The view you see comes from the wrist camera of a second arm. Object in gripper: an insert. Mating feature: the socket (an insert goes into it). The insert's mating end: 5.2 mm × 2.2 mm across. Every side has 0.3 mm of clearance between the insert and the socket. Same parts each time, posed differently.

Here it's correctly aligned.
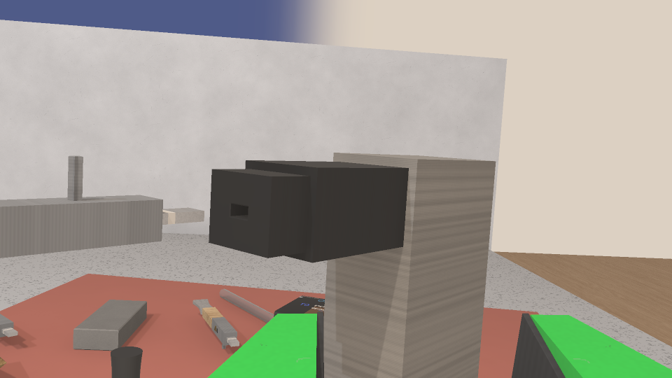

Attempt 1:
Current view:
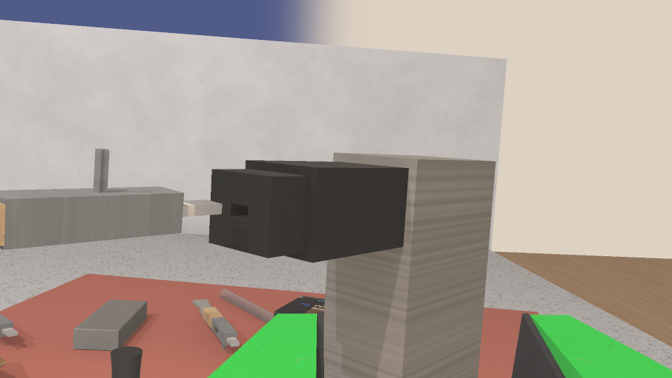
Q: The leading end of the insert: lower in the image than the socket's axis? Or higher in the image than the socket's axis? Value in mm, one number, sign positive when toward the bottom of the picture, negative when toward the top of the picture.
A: -1.3
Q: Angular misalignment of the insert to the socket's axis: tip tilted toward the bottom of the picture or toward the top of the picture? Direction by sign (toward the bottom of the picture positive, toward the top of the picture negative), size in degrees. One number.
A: 0
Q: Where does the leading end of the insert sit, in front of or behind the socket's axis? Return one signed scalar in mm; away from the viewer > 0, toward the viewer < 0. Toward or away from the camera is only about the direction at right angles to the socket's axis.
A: -0.3
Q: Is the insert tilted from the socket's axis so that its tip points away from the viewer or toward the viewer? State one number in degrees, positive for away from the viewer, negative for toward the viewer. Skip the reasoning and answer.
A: 0
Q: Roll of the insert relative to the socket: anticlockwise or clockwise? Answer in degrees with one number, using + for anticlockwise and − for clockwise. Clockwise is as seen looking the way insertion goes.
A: -3
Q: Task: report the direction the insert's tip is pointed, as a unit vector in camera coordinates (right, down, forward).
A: [0.65, -0.02, 0.76]

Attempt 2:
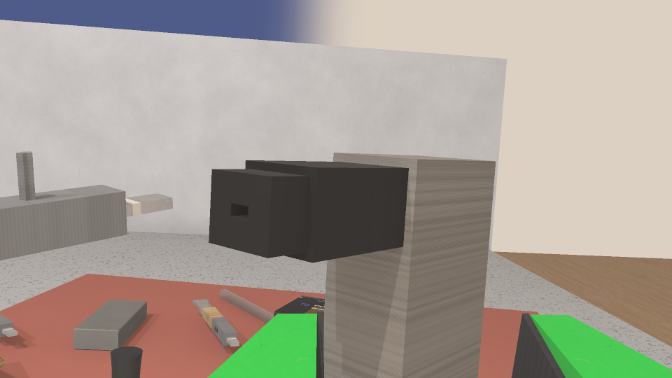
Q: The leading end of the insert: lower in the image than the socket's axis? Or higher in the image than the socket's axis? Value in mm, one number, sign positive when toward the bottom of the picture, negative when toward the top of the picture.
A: -3.0
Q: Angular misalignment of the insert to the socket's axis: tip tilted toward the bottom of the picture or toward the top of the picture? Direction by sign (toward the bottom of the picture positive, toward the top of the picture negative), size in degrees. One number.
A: -6
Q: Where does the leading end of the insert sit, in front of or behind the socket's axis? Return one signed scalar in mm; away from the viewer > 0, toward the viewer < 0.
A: -0.9
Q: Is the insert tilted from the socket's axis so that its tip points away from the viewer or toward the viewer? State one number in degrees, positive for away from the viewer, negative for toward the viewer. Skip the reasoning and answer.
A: 0
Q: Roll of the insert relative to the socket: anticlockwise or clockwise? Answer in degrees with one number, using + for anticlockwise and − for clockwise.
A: -3
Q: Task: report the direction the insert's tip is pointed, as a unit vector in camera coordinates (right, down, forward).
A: [0.64, -0.13, 0.75]

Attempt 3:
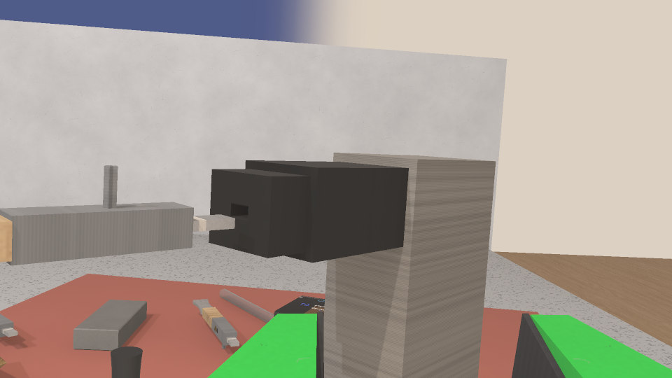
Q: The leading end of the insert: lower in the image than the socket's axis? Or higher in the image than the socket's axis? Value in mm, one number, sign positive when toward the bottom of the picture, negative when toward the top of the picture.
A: 1.9
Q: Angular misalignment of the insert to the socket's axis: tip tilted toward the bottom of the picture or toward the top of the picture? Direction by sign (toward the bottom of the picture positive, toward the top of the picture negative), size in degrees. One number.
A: 1
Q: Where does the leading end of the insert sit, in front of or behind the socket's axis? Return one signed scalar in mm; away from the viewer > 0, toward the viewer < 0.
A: -2.2
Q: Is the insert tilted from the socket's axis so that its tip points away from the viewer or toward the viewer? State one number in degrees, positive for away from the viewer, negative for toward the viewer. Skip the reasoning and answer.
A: -5
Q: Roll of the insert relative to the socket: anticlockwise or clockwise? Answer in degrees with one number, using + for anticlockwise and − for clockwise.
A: -1
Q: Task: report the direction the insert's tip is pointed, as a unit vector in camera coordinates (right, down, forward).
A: [0.72, -0.02, 0.69]

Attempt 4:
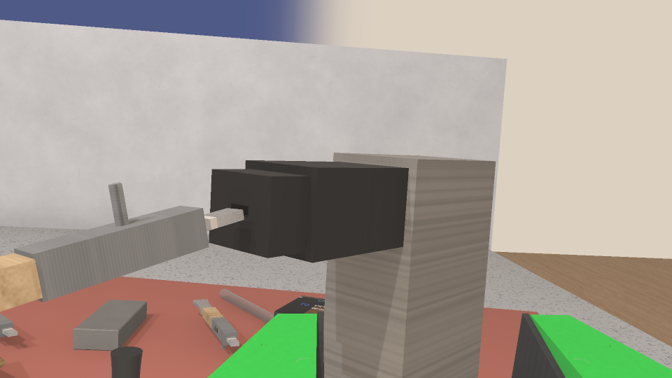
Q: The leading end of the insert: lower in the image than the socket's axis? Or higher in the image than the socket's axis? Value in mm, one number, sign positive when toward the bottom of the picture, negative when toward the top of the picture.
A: 0.4
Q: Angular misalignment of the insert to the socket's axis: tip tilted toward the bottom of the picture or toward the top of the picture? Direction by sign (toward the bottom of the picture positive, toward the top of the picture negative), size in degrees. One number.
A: -10
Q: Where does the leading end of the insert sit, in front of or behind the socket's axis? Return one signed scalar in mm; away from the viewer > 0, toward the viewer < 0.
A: -2.7
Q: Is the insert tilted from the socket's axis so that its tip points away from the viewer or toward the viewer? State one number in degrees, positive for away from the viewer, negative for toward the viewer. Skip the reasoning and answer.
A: -3
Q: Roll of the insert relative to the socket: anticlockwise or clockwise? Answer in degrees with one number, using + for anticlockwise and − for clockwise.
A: 4
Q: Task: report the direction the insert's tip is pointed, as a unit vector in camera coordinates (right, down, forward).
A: [0.67, -0.20, 0.72]

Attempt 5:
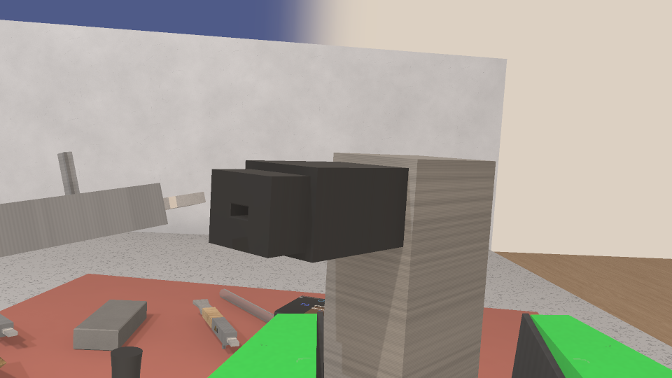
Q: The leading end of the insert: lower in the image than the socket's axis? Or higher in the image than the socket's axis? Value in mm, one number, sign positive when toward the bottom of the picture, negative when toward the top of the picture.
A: -3.2
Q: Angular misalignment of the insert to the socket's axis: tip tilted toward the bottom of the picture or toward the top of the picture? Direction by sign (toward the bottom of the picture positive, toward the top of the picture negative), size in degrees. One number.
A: -6
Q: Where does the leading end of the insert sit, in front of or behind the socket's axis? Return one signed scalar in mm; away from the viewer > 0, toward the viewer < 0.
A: -0.4
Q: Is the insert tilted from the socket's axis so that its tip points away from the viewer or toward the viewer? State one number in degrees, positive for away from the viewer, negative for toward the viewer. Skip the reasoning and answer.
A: 1
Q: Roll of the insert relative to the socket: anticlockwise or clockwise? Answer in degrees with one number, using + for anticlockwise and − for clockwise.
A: 14
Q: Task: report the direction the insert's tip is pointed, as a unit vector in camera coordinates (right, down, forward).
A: [0.63, -0.12, 0.76]
